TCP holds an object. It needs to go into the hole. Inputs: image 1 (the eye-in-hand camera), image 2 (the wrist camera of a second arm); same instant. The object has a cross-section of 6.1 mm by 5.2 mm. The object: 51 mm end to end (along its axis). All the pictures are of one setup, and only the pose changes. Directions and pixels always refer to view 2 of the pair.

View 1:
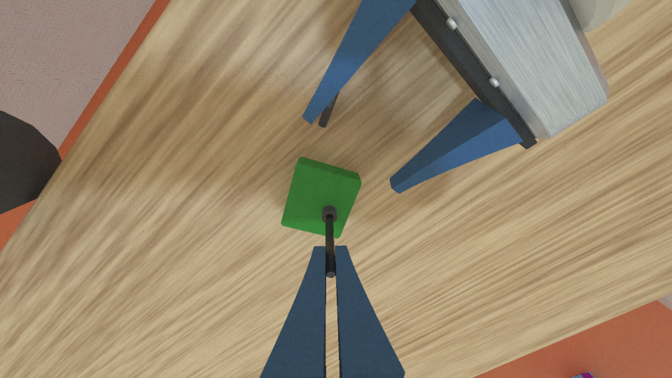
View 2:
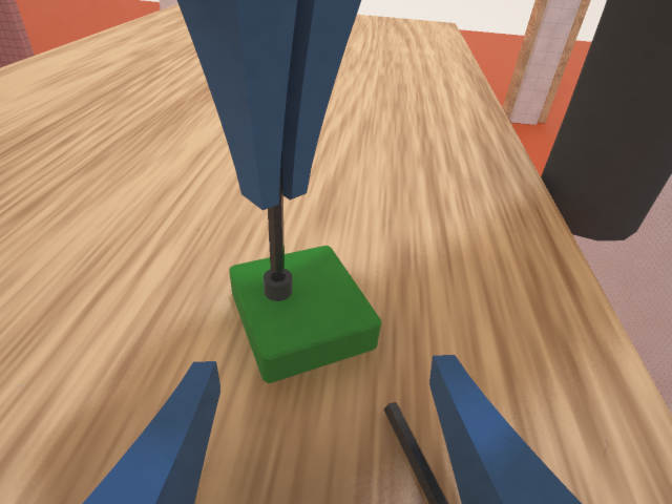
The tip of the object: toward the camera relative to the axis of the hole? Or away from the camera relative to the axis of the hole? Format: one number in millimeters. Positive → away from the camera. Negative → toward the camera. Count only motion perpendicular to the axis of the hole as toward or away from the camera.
0.0
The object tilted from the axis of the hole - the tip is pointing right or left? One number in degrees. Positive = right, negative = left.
0
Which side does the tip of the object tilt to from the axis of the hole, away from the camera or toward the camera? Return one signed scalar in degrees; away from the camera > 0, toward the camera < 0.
0
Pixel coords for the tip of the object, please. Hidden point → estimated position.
(277, 268)
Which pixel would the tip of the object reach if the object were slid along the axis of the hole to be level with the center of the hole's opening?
(277, 276)
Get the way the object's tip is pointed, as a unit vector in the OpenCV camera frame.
[-0.06, 0.79, 0.62]

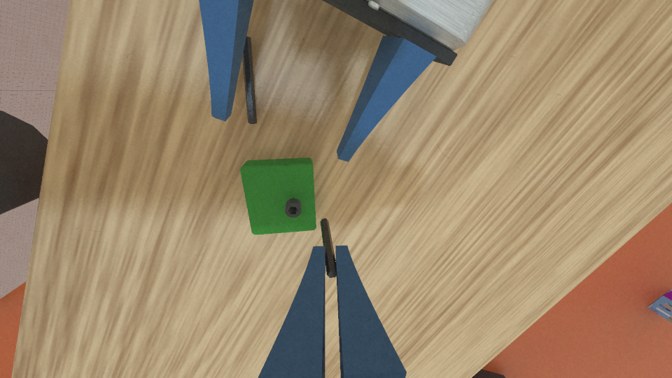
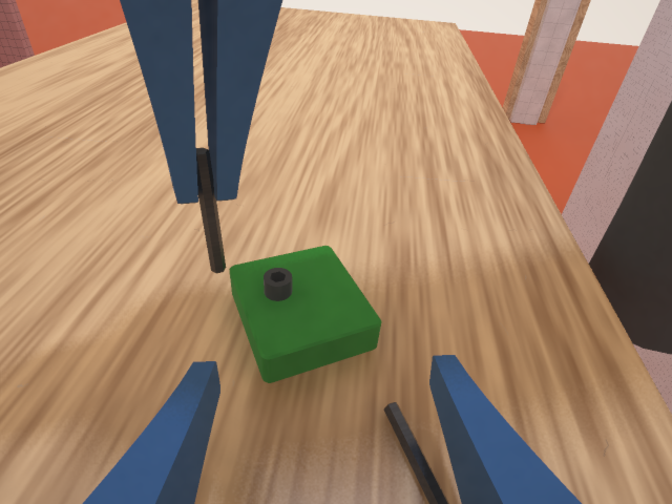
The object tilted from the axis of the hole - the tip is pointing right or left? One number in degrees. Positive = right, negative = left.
1
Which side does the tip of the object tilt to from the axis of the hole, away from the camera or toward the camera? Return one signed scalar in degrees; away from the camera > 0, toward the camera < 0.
-3
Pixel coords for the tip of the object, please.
(218, 269)
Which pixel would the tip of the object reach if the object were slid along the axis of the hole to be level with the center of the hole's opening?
(219, 275)
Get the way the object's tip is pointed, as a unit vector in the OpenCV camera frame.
[-0.04, 0.81, 0.58]
